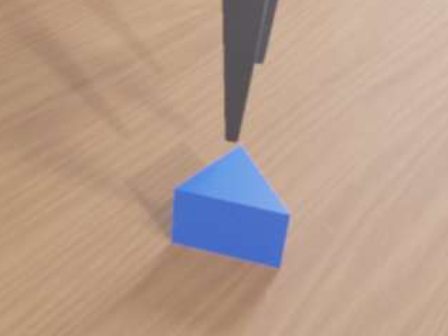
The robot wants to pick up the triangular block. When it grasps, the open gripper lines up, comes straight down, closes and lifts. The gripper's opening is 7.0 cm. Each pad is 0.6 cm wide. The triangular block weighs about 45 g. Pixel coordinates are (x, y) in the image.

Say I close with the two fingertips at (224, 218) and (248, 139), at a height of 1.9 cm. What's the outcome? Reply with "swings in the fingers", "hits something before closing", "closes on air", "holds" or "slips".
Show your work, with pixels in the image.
Way in: a finger hits the triangular block at (221, 191).
Answer: hits something before closing
